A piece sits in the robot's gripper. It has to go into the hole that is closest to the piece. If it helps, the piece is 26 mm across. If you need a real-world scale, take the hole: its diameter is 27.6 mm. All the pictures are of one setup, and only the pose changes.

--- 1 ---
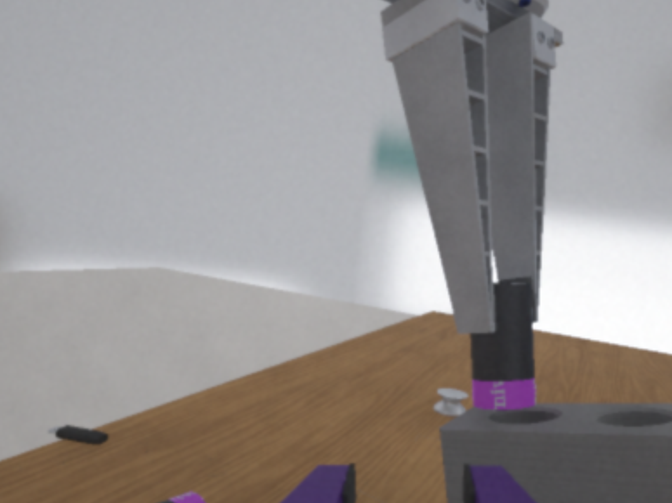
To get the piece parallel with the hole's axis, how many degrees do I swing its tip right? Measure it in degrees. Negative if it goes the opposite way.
3

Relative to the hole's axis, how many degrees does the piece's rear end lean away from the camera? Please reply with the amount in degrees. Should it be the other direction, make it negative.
3

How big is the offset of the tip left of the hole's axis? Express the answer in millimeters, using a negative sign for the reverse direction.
8

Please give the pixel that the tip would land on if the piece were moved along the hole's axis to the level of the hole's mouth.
(505, 417)

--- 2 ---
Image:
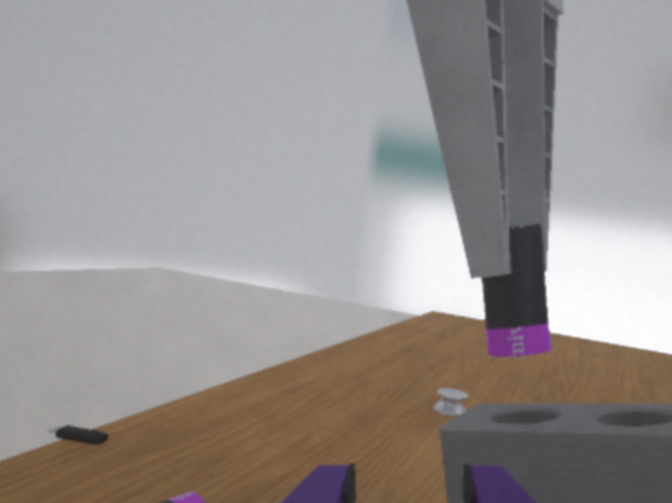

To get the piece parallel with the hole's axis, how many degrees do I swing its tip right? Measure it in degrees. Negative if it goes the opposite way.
0

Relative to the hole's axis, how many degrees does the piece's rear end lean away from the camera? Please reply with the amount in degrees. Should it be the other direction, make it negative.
0

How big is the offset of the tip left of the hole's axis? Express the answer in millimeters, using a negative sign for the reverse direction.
0

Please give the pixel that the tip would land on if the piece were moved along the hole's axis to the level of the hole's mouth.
(524, 415)

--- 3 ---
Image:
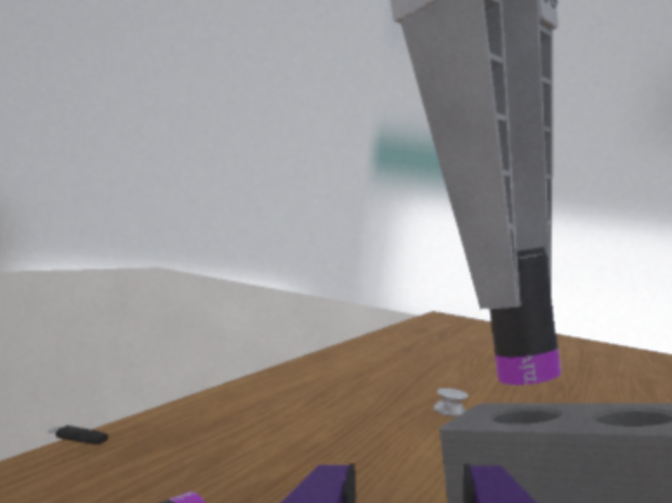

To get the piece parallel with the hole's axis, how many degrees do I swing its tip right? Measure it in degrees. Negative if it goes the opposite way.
-2

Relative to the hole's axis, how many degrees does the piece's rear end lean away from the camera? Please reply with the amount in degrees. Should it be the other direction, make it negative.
-5

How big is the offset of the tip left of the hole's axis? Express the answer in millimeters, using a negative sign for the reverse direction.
-3

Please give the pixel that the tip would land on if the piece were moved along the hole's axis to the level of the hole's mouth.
(532, 413)
